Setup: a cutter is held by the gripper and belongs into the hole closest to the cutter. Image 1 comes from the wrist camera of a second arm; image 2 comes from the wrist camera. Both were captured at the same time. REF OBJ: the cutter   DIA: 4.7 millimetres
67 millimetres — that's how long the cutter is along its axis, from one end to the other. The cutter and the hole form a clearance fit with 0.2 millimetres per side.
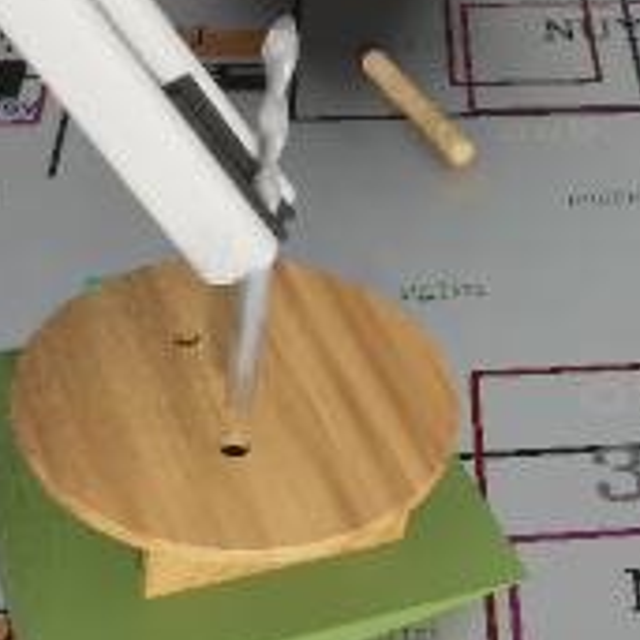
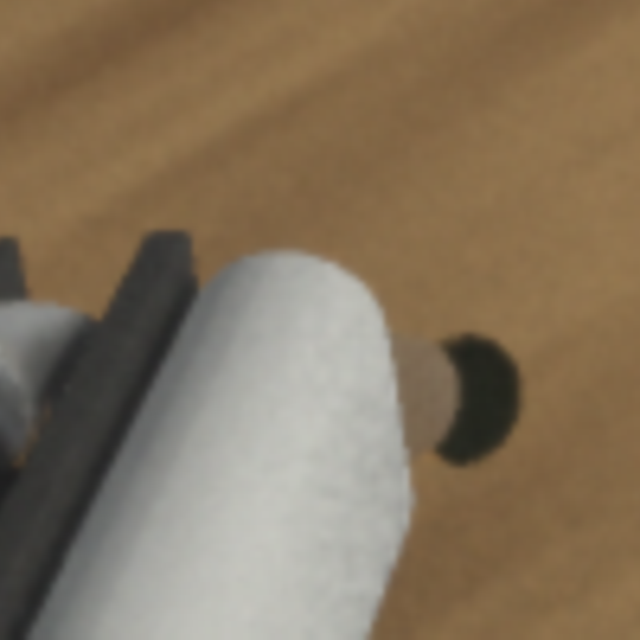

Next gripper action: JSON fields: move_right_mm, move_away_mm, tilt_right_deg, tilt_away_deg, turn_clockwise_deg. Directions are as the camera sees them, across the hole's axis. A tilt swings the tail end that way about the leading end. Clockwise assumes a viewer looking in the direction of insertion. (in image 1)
{"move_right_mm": 0.1, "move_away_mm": -0.1, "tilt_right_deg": 0, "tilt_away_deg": 0, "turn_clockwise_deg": 0}
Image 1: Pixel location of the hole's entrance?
[234, 445]
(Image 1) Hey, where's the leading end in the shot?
[238, 406]
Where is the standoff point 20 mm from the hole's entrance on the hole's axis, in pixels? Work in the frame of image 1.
[246, 346]
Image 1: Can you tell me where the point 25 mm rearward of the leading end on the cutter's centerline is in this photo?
[253, 276]
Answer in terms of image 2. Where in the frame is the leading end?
[403, 399]
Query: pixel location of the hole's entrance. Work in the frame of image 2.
[462, 399]
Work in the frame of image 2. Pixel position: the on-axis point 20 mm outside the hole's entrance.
[312, 392]
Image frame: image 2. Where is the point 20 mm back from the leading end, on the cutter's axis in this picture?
[232, 393]
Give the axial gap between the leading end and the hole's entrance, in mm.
8.1 mm
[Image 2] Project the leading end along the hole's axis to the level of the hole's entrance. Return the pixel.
[459, 402]
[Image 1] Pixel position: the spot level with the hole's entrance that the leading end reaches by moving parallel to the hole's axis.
[234, 445]
